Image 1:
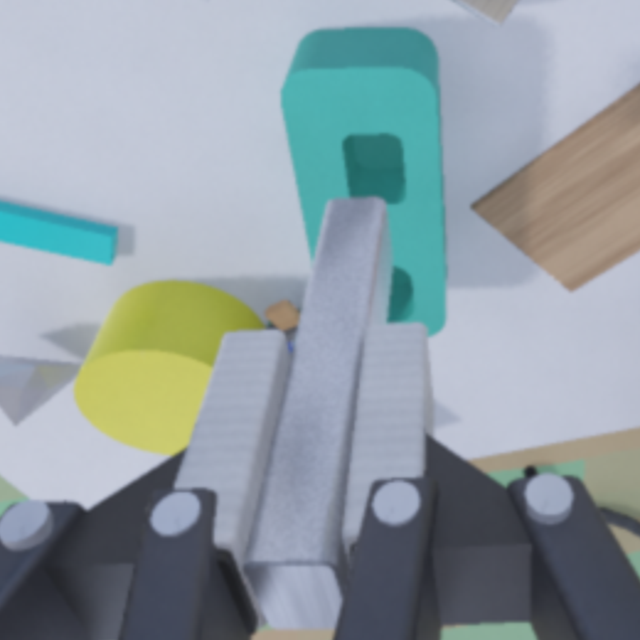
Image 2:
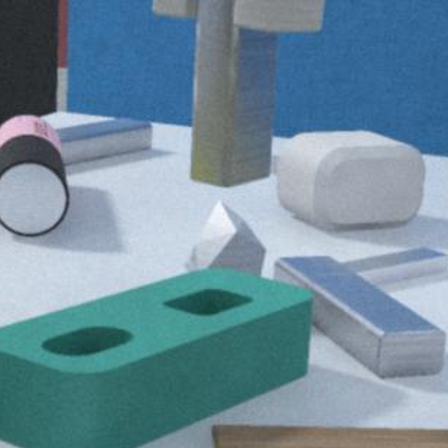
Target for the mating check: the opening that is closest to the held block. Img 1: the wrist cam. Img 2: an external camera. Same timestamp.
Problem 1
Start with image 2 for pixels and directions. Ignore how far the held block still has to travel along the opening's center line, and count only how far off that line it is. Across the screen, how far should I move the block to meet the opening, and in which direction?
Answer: 2.8 mm to the left

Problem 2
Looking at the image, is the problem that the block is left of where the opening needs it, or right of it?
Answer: It's right of it.

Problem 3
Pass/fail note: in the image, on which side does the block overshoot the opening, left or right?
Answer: Right

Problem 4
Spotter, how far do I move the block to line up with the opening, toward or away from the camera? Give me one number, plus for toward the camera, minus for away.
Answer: +3.5 mm
